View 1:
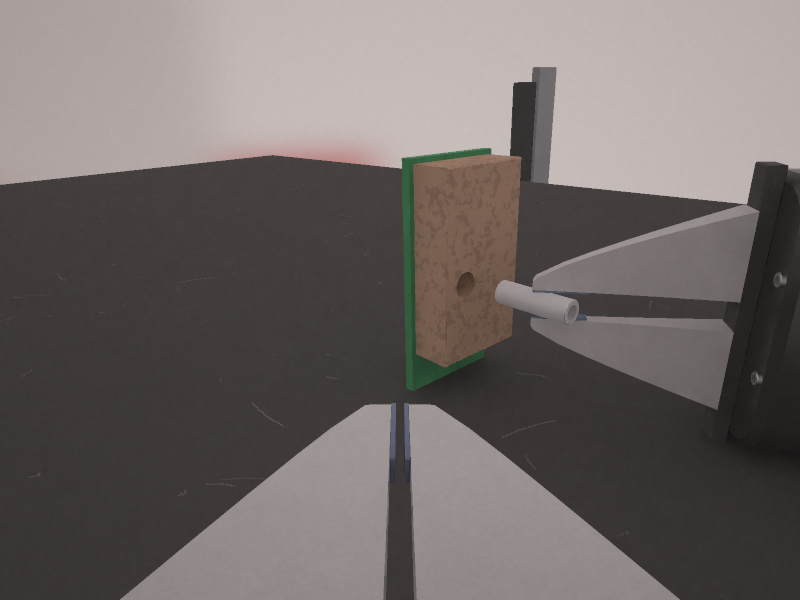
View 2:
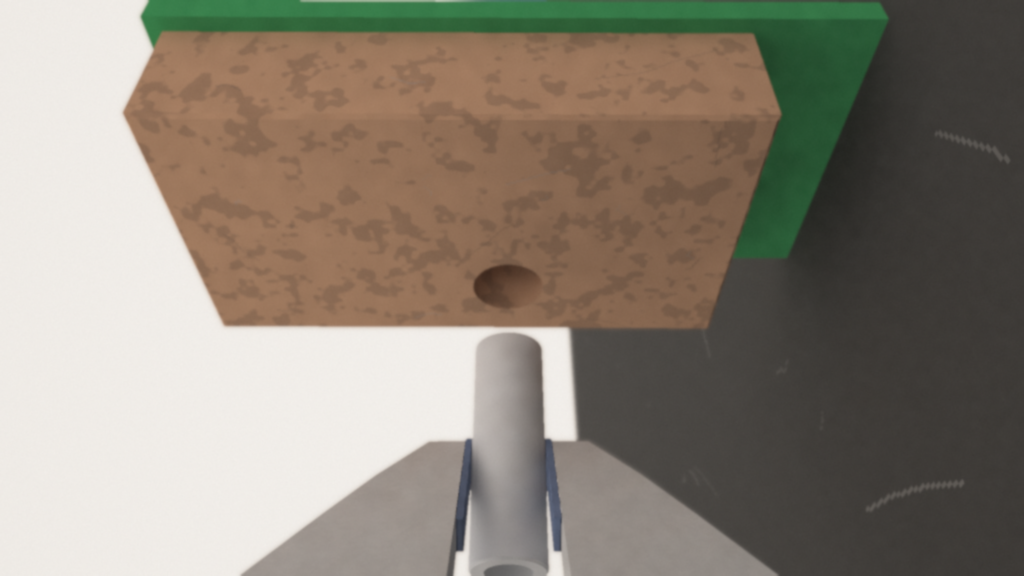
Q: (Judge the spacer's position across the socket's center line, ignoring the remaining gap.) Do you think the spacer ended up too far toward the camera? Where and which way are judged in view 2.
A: Yes
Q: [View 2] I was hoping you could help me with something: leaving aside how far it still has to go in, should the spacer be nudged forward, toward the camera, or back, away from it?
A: back
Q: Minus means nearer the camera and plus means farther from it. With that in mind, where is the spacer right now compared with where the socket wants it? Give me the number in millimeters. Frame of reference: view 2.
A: -4.5 mm
